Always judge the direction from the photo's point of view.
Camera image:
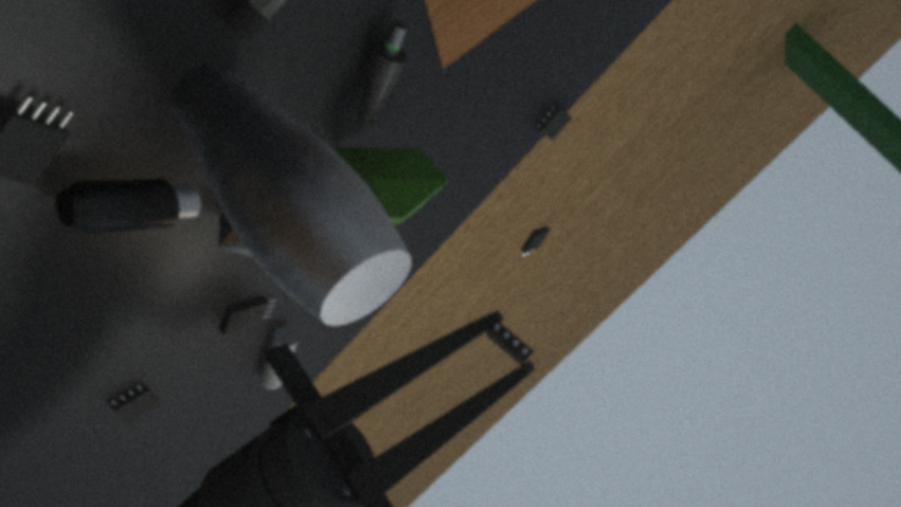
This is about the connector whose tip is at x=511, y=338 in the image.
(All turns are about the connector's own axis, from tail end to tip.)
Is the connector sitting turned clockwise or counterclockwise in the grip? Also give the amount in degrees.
Counterclockwise, 17 degrees
